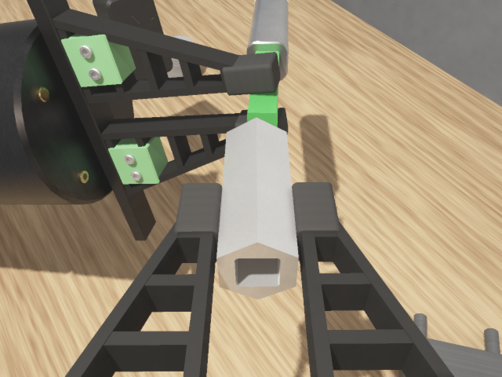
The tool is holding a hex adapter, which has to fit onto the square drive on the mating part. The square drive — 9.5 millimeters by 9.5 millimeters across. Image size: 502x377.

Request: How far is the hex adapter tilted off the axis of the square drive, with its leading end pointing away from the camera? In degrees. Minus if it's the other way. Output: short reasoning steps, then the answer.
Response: Leading end at (256, 145)
30 mm back along its center line: (257, 216)
If it were straight, that would be at (250, 212)
The difference has a component of 3.7 px away from the camera
At about 2.97 px/mm, that's 3.7 / 2.97 = 1.2 mm
Its rear end leans asin(1.2 / 30) = 2° that way, so its leading end points towards the camera
Final answer: -2
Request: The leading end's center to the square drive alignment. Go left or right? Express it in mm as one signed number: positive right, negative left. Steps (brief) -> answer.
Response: Leading end at (256, 145), square drive at (262, 126)
Gap along the axis ≈ 10.0 mm
Pushed straight on, it lands at (258, 128)
Its miss has a component of 3.9 px left
Scale that way ≈ 3.15 px/mm
Offset = 3.9 / 3.15 = 1.2 mm
Final answer: 1.2
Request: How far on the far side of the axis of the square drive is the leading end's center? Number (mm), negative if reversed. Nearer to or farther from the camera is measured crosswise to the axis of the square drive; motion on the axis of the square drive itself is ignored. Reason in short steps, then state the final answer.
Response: Leading end at (256, 145), square drive at (262, 126)
Gap along the axis ≈ 10.0 mm
Pushed straight on, it lands at (258, 128)
Its miss has a component of 2.3 px away from the camera
Scale that way ≈ 2.72 px/mm
Offset = 2.3 / 2.72 = 0.8 mm
Final answer: 0.8
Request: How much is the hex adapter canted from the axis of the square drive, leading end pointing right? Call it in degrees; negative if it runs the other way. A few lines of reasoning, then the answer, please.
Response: Leading end at (256, 145)
30 mm back along its center line: (257, 216)
If it were straight, that would be at (250, 212)
The difference has a component of 7.0 px right
At about 4.01 px/mm, that's 7.0 / 4.01 = 1.7 mm
Its rear end leans asin(1.7 / 30) = 3° that way, so its leading end points left
Final answer: -3
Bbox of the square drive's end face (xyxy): [247, 112, 277, 139]
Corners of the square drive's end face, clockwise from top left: (247, 112), (277, 113), (277, 139), (247, 138)
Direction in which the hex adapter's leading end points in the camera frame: [0.00, -0.66, 0.75]
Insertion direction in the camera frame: [0.05, -0.62, 0.78]
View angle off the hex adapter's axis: 36°
